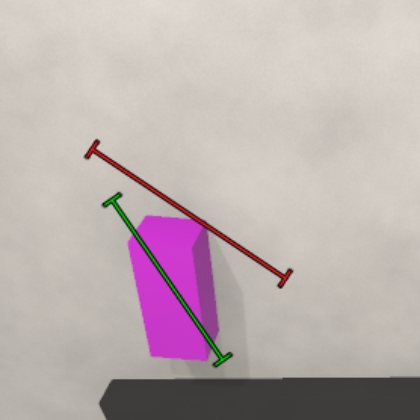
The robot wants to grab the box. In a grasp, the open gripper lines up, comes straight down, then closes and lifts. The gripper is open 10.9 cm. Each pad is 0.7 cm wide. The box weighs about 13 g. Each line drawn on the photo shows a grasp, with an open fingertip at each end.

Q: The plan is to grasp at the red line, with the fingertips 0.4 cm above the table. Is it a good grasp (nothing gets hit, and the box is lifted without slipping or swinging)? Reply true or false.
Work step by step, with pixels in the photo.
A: Open fingertips: [92, 149] and [285, 278]
Way in: clear.
The fingers overlap it by 2.0 cm from their tips.
They meet a corner or a slope.
That's too steep for friction to hold.
Answer: false
